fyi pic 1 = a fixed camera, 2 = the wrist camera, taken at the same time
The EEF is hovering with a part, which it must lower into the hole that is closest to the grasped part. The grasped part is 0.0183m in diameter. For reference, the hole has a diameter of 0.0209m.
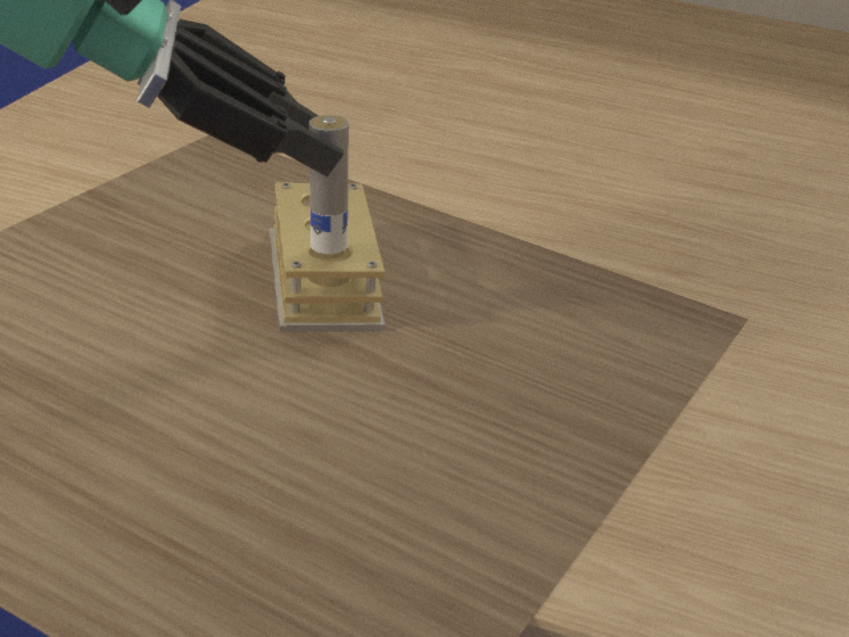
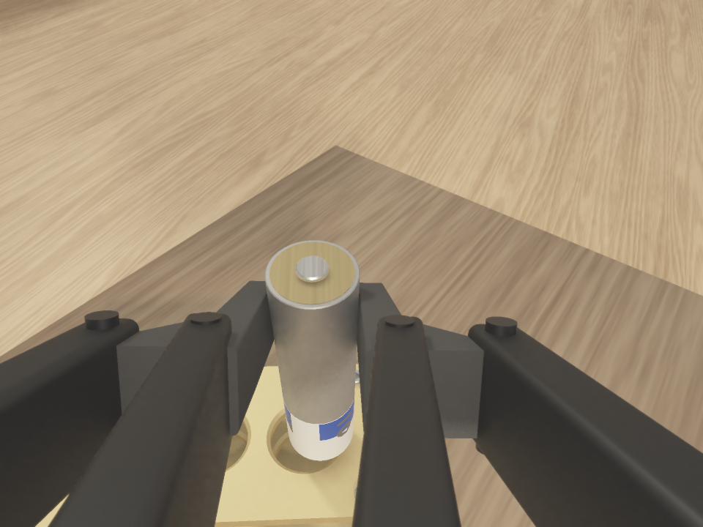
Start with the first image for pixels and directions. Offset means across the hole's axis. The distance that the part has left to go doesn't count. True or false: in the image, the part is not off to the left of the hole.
False
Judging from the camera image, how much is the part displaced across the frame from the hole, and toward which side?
0.6 mm toward the left
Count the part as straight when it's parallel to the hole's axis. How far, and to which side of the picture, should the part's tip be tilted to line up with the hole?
2.8° to the left
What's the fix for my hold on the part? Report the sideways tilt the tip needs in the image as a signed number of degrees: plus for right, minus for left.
-2.8°
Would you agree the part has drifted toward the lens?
Yes
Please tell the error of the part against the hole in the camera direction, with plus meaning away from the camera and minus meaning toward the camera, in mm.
-4.5 mm
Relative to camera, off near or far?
Near
